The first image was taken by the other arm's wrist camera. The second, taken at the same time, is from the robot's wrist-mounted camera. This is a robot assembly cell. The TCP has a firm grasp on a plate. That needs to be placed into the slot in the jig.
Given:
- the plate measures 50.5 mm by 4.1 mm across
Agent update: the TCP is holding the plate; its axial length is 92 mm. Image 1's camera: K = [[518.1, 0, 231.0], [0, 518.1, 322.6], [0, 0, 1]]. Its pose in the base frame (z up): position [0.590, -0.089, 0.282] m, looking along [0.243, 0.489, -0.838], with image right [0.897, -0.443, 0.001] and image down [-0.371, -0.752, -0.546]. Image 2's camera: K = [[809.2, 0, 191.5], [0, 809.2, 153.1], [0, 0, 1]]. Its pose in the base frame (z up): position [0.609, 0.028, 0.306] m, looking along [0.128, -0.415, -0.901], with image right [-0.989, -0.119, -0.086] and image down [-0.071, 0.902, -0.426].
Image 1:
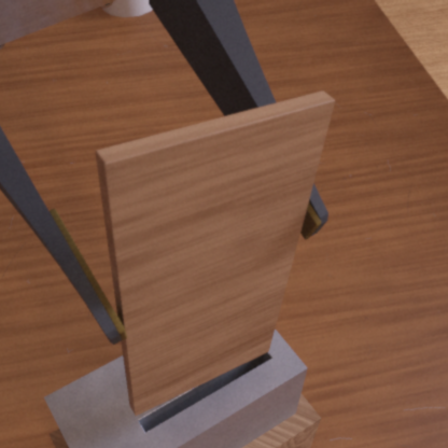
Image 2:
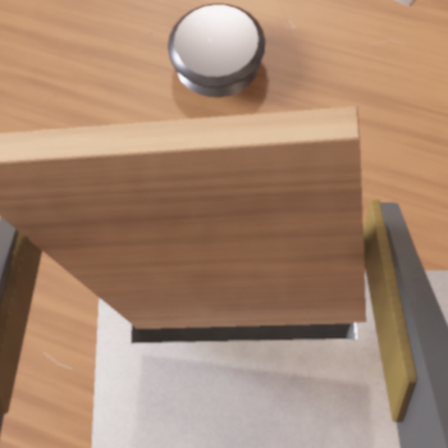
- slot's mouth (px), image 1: (207, 387)
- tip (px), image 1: (202, 377)
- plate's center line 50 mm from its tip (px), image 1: (212, 274)
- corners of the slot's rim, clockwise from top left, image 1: (138, 420), (264, 347), (272, 357), (145, 432)
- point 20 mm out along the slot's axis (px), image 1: (205, 359)
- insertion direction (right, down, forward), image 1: [0.00, 0.55, 0.84]
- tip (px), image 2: (248, 316)
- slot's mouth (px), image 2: (242, 329)
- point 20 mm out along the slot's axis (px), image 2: (239, 307)
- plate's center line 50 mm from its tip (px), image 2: (206, 247)
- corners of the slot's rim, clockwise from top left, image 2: (132, 321), (354, 316), (356, 338), (131, 343)
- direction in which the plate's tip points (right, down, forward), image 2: [0.20, 0.41, 0.89]
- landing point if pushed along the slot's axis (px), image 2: (249, 327)
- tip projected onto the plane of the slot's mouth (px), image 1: (204, 391)
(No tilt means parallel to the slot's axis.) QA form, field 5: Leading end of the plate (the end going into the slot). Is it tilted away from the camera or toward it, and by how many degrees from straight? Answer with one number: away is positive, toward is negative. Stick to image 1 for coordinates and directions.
-4°
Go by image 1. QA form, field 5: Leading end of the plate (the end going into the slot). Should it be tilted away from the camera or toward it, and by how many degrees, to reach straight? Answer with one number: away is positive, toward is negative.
4°
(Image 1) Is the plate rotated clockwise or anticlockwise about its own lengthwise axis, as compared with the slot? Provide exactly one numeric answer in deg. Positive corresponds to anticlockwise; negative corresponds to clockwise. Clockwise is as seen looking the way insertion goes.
-1
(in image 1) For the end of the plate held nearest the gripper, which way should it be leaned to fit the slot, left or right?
left
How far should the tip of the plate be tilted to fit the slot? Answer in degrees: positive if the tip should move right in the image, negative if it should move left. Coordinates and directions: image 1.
+6°
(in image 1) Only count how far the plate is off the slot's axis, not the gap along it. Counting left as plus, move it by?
-1.3 mm
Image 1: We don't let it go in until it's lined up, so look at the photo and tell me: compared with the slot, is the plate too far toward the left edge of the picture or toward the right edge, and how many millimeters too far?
Toward the left edge, 1.3 mm
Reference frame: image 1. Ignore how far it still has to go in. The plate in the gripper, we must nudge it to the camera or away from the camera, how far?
Away from the camera, 1.2 mm.
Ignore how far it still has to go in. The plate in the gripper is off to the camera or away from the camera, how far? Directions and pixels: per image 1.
To the camera, 1.2 mm.
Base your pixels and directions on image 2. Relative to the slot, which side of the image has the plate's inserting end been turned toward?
Right
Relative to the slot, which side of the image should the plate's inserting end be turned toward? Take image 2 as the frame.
Left
